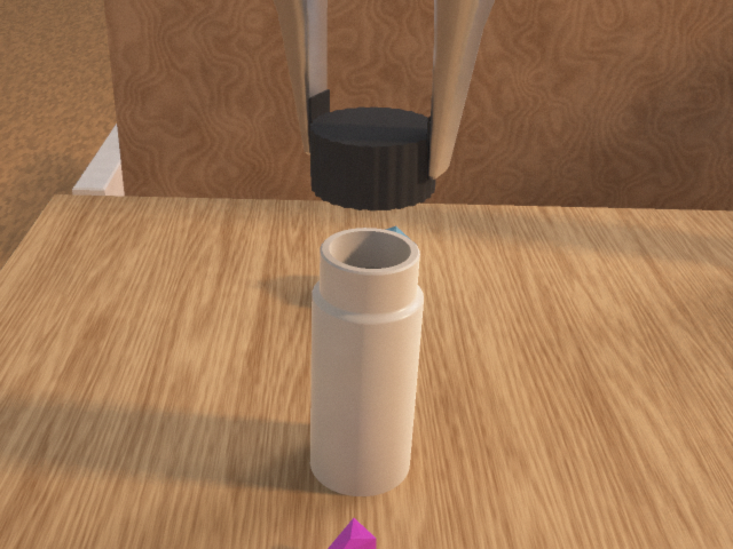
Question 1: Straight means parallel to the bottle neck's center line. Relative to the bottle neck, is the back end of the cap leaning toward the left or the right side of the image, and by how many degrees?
Toward the left side, 2 degrees
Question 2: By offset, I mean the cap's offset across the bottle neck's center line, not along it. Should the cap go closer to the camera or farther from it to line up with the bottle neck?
Closer
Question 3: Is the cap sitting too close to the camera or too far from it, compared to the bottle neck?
Too far
